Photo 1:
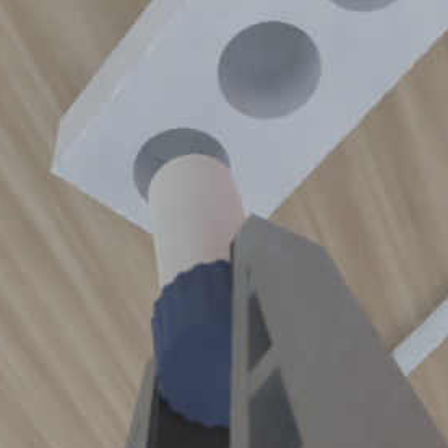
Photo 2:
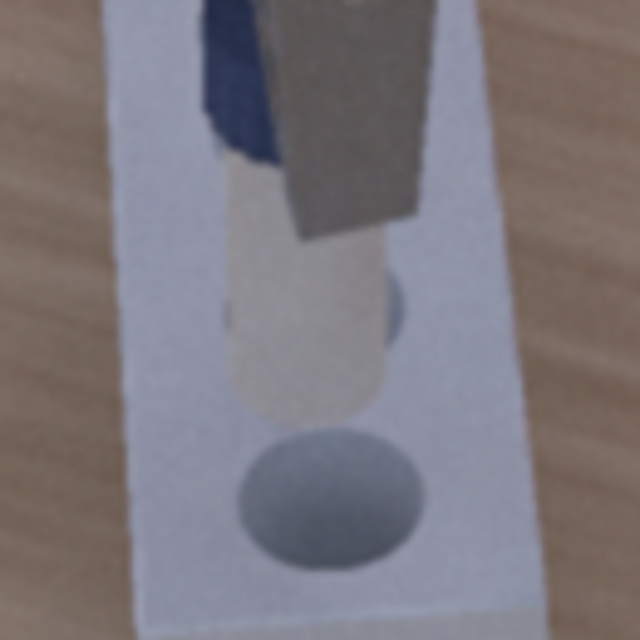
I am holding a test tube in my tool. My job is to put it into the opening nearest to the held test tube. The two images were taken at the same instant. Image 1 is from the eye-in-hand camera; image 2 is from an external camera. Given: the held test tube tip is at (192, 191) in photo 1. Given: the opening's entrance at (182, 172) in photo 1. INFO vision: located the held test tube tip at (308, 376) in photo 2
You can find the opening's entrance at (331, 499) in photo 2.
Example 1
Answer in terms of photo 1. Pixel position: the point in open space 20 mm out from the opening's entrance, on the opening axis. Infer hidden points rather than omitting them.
(186, 232)
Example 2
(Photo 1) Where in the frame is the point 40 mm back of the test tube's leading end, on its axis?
(224, 342)
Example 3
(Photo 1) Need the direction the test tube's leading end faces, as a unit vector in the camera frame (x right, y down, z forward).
[-0.10, -0.52, 0.85]
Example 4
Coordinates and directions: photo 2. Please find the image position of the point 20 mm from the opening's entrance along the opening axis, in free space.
(323, 358)
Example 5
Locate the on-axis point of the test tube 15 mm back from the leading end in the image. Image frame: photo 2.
(307, 260)
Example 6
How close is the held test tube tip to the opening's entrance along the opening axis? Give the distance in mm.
13 mm
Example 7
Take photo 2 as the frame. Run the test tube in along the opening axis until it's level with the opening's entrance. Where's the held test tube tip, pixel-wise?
(313, 469)
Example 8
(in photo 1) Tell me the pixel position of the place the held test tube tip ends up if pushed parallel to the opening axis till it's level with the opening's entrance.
(188, 153)
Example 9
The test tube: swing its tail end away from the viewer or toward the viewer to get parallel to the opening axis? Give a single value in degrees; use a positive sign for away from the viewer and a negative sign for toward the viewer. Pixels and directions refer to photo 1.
1.3
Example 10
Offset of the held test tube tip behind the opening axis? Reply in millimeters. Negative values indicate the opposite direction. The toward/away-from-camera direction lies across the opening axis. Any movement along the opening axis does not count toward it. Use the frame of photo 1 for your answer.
-4
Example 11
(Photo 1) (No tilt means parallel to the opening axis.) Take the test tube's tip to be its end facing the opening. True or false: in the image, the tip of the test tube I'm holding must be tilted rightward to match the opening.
True
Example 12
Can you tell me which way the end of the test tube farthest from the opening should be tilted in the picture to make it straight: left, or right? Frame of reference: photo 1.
Left
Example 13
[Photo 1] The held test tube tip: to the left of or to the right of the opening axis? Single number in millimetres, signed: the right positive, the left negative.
1
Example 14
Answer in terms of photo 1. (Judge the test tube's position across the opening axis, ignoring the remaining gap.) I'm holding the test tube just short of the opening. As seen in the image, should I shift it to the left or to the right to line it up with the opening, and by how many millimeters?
To the left, 1 mm
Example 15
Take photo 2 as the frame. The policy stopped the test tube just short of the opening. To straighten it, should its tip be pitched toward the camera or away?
Its tip should be pitched away from the camera.
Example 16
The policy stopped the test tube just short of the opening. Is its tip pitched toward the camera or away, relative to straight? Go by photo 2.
Its tip is pitched toward the camera.
